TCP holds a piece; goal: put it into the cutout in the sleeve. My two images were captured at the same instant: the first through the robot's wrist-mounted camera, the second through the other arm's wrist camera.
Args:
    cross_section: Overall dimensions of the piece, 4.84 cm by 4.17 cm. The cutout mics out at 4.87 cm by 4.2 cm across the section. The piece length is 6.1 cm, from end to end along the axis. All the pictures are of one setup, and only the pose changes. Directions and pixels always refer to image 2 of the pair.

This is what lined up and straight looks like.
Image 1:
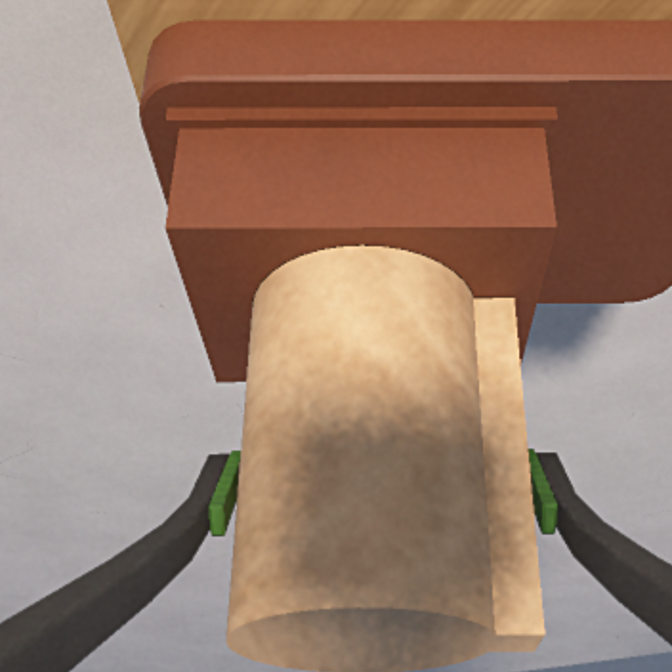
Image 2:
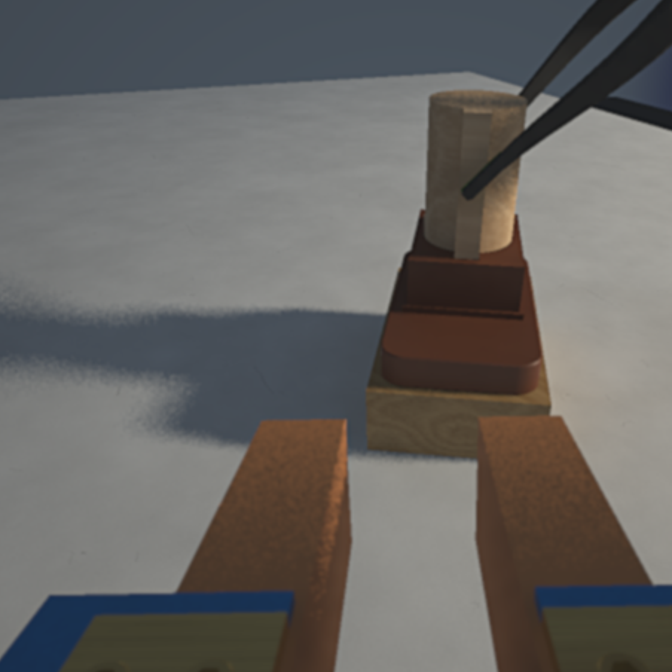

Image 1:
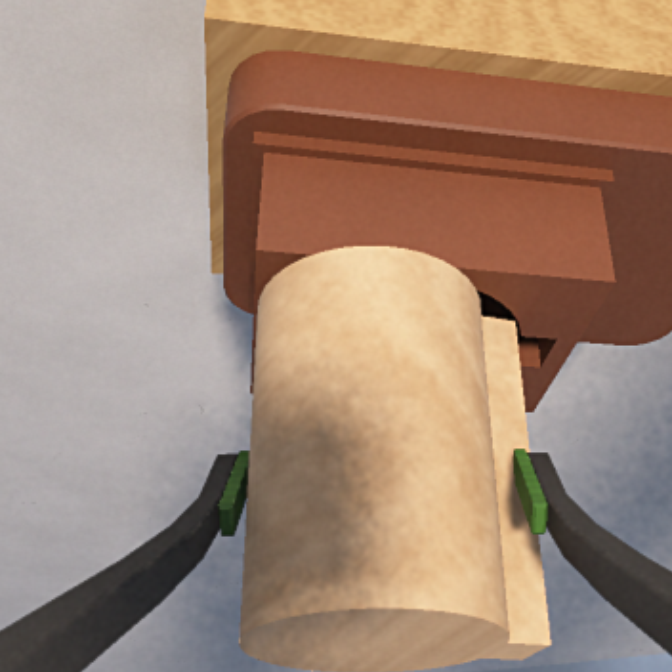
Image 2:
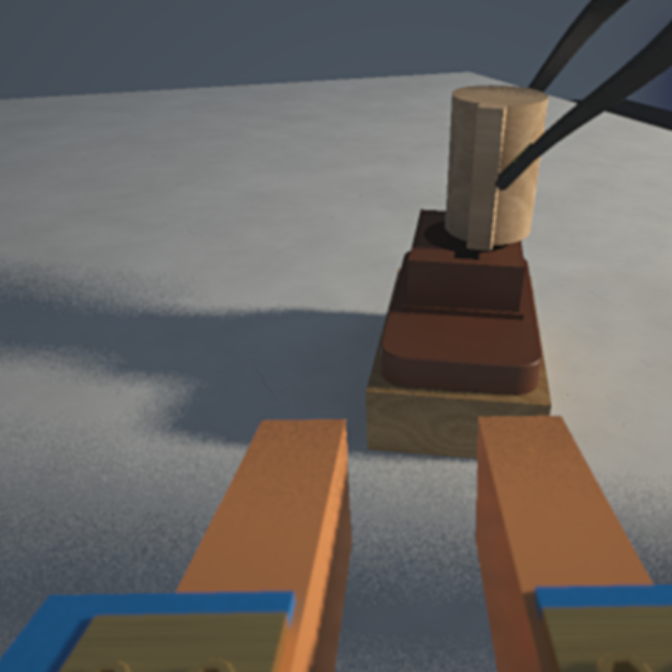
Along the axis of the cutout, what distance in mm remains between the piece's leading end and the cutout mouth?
1 mm

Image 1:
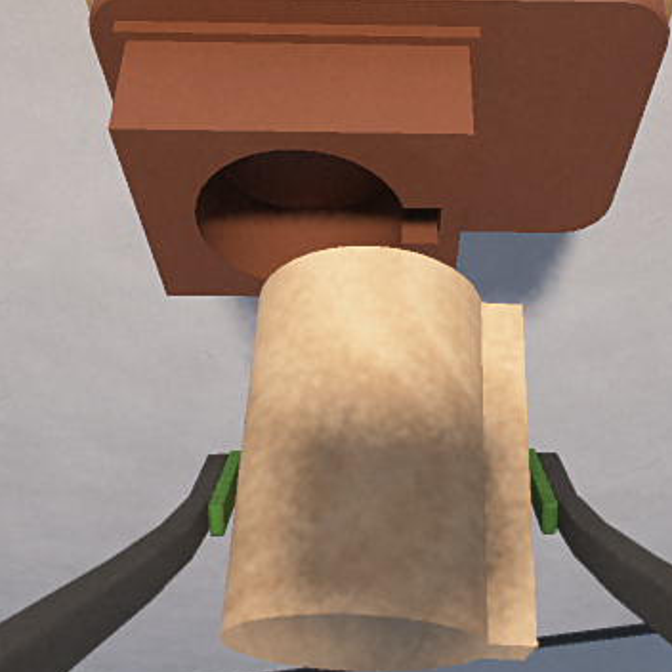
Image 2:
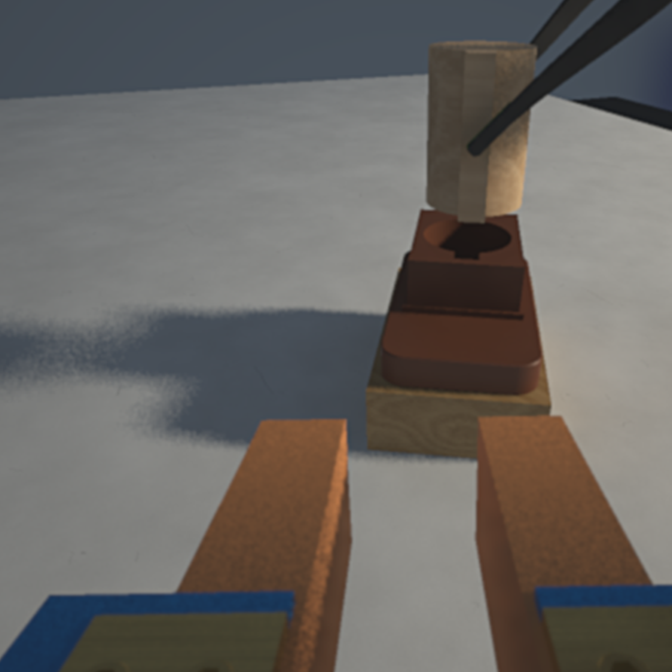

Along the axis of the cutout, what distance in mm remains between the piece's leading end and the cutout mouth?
22 mm

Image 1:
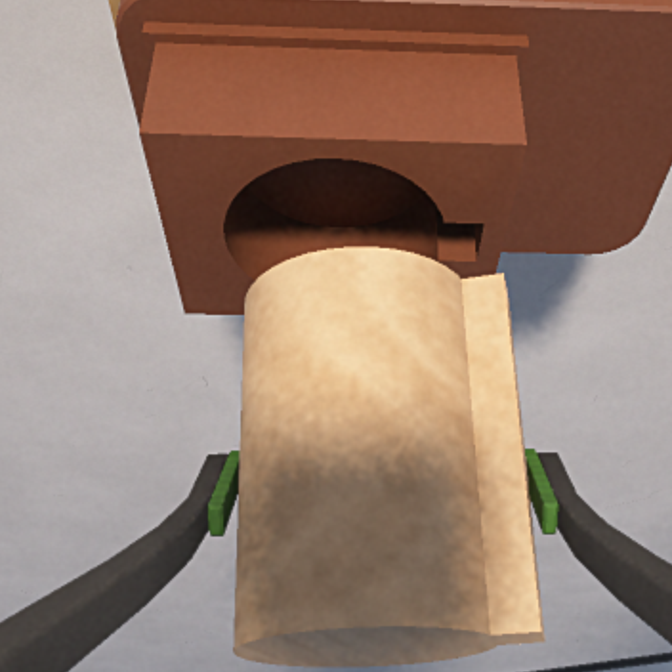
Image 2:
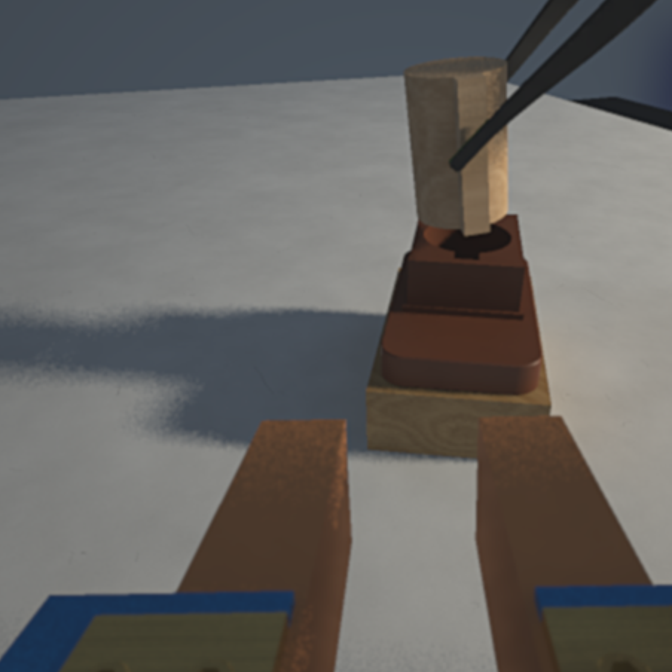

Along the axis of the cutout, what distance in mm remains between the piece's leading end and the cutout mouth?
14 mm

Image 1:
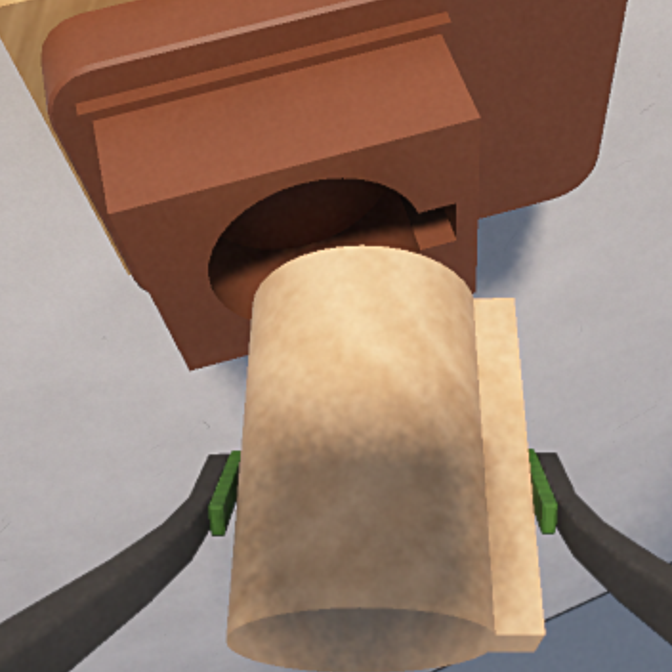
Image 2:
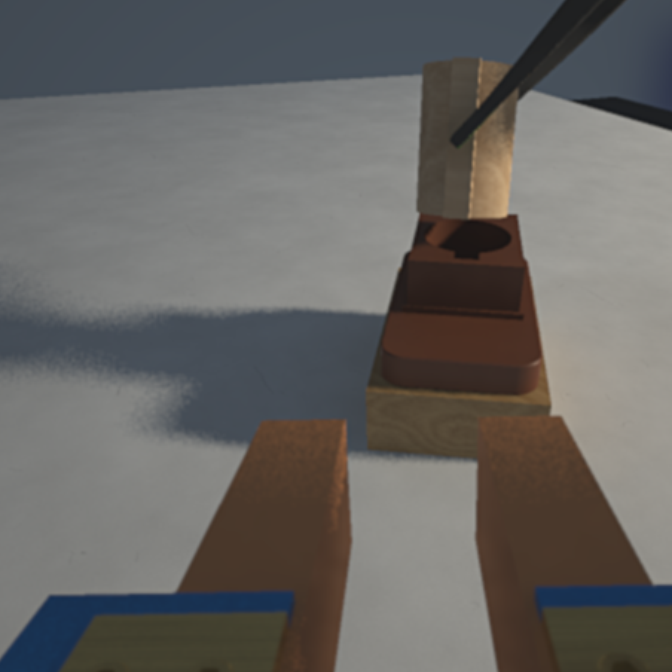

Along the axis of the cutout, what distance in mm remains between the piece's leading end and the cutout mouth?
13 mm

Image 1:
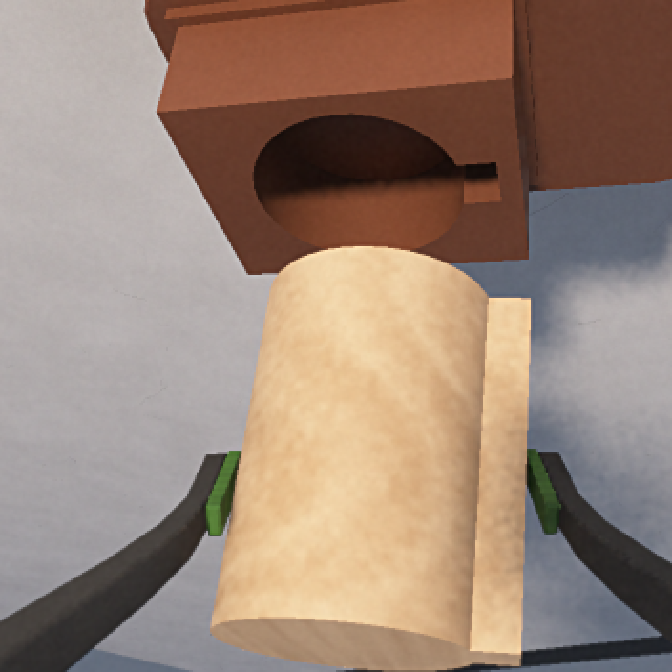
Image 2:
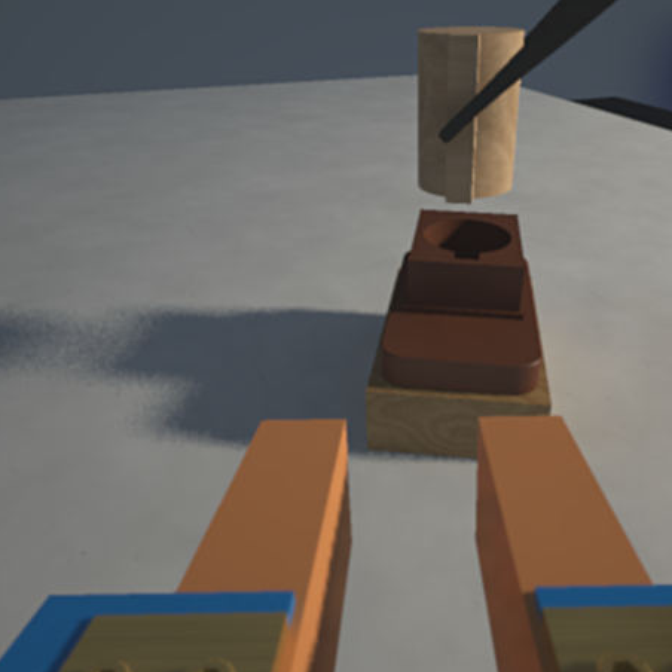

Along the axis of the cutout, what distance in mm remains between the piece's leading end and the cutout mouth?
26 mm
